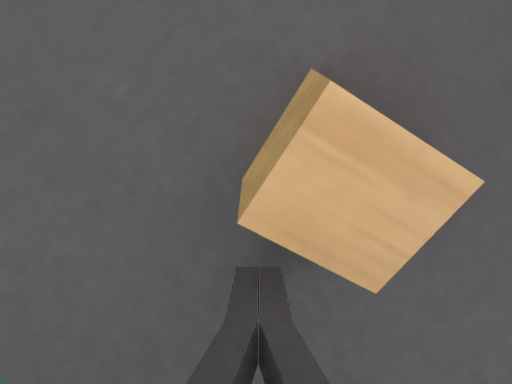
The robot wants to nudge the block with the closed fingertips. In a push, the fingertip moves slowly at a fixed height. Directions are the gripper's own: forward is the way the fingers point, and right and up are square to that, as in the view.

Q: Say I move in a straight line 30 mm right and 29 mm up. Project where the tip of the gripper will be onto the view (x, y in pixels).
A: (346, 223)

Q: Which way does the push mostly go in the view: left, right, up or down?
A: right

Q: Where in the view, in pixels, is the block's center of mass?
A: (343, 179)

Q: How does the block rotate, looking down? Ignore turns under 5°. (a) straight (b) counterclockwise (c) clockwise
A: b
